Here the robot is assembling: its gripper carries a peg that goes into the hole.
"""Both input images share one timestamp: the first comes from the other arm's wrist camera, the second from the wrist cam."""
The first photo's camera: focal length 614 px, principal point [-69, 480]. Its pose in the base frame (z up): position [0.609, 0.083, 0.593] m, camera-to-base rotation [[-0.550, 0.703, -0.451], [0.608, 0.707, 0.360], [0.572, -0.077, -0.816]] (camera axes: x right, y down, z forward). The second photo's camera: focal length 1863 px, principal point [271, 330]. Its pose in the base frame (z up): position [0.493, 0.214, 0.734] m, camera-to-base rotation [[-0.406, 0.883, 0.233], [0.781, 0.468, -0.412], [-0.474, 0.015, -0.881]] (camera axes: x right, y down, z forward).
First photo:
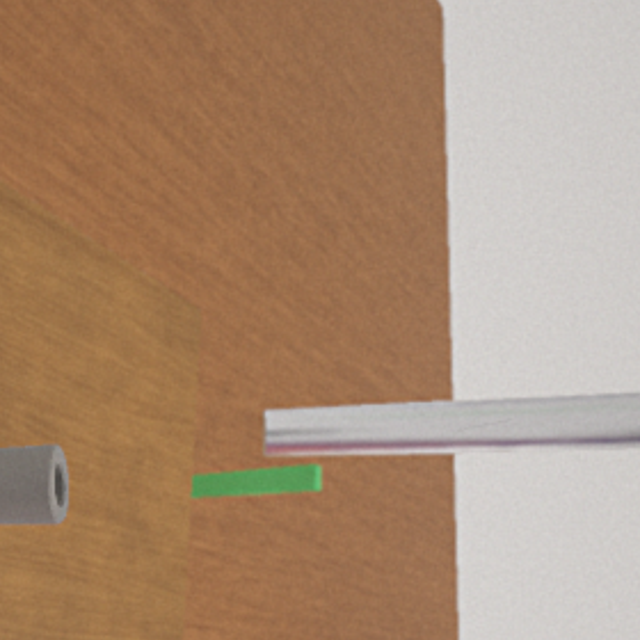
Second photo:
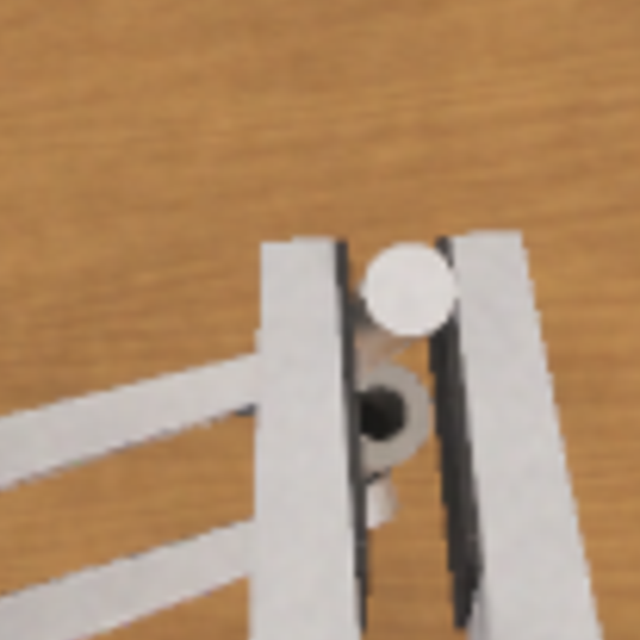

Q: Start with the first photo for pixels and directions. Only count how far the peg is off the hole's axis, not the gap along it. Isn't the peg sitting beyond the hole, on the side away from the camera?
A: No
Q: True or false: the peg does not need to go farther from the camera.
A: False
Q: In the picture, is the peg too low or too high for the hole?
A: It's too high in the picture.
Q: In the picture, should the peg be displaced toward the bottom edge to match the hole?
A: Yes
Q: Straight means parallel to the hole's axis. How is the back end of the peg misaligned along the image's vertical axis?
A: Tilted down
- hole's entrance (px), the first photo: [60, 483]
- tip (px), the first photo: [264, 433]
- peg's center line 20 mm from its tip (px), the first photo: [447, 427]
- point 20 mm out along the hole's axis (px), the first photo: [190, 478]
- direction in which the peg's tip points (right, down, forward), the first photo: [-0.91, 0.01, 0.41]
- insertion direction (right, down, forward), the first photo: [-0.90, 0.04, 0.43]
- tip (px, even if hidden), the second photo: [333, 361]
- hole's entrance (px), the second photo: [380, 413]
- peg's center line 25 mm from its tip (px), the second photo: [352, 343]
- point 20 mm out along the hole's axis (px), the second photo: [391, 402]
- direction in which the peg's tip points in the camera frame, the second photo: [-0.04, 0.08, 1.00]
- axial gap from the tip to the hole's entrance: 30 mm
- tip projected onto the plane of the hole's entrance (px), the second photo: [323, 383]
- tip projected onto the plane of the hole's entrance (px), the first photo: [50, 447]
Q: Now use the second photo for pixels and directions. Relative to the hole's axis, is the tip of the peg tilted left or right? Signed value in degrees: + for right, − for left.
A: -2
